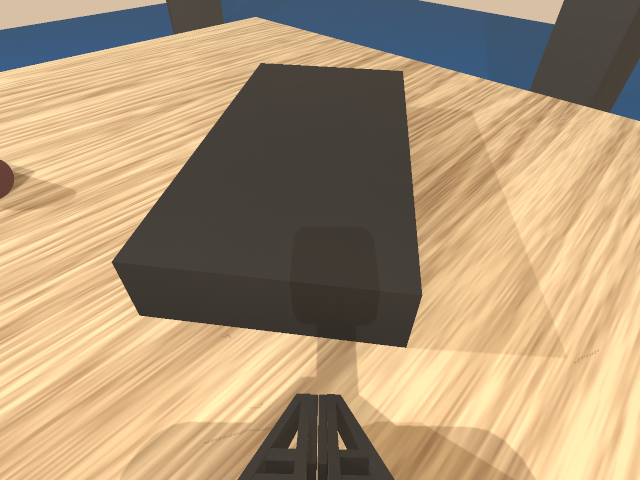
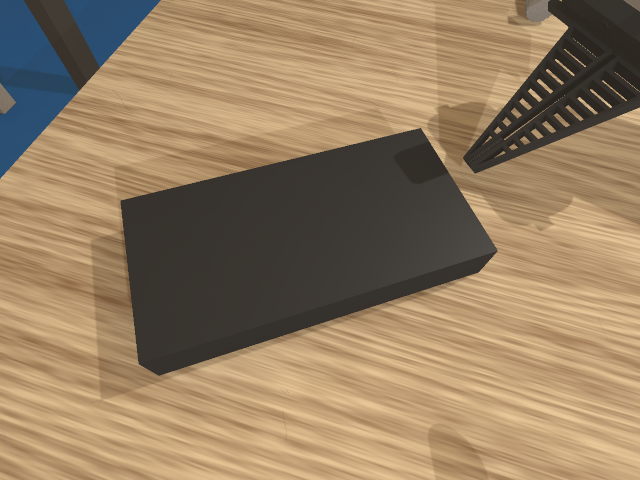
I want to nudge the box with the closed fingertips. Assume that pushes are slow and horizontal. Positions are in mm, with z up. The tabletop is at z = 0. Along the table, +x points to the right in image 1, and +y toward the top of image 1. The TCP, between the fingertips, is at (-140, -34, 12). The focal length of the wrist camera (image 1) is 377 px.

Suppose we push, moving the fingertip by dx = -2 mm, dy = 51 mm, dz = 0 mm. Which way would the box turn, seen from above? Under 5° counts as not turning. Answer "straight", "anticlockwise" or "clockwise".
straight
